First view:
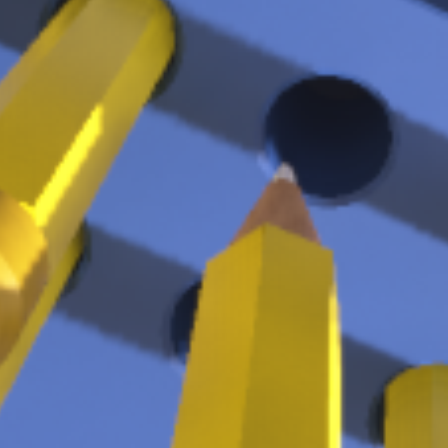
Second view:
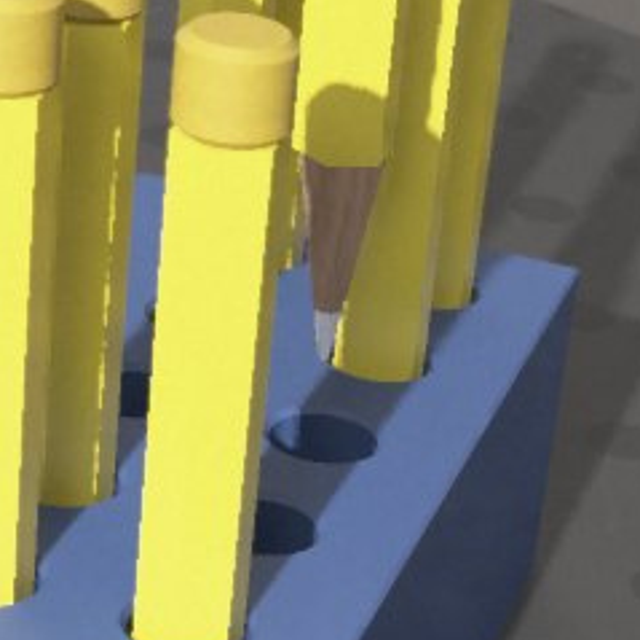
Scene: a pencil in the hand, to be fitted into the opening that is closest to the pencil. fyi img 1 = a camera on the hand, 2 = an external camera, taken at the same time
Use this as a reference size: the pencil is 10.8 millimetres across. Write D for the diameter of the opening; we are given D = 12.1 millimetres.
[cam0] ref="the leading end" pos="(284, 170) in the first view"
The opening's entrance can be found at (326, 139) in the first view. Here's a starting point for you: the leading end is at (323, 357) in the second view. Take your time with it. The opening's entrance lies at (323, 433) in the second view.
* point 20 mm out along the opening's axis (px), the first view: (312, 218)
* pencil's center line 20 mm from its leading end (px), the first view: (275, 262)
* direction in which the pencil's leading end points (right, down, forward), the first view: [-0.05, -0.27, 0.96]
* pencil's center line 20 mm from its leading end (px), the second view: (339, 190)
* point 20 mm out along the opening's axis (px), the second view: (342, 265)
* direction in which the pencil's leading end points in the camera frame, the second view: [-0.10, 0.83, 0.55]
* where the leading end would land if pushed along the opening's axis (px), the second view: (316, 419)
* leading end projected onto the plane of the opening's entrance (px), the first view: (291, 142)
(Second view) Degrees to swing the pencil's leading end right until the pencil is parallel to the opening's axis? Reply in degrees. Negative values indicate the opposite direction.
-1
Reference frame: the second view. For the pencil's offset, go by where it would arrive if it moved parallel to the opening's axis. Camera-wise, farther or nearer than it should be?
Farther
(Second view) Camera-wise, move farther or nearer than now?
Nearer
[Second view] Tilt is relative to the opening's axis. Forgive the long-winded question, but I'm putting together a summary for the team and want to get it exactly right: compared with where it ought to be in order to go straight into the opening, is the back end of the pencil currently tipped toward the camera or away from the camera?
Toward
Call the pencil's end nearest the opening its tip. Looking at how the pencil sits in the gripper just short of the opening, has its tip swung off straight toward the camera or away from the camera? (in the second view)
Its tip has swung 3° away from the camera.
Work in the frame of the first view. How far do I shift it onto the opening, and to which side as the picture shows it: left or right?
3.2 mm to the right
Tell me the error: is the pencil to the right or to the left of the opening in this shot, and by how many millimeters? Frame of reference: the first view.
To the left, 3.2 millimeters
